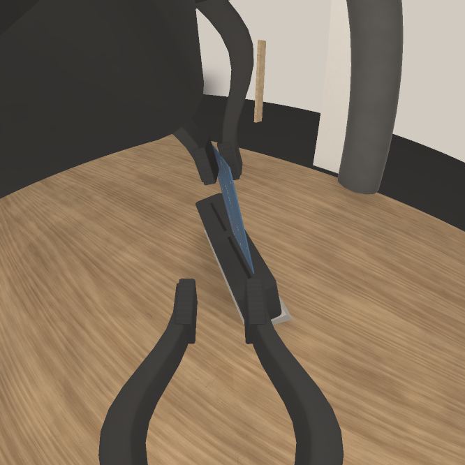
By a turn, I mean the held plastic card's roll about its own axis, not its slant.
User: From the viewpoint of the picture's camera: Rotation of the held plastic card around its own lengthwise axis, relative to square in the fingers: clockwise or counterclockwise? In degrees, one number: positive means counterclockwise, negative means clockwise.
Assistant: 21

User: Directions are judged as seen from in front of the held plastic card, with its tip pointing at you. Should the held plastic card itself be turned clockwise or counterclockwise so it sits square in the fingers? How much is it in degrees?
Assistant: Counterclockwise, 21°

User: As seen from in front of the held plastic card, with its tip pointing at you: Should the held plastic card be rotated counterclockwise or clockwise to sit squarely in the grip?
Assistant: Counterclockwise
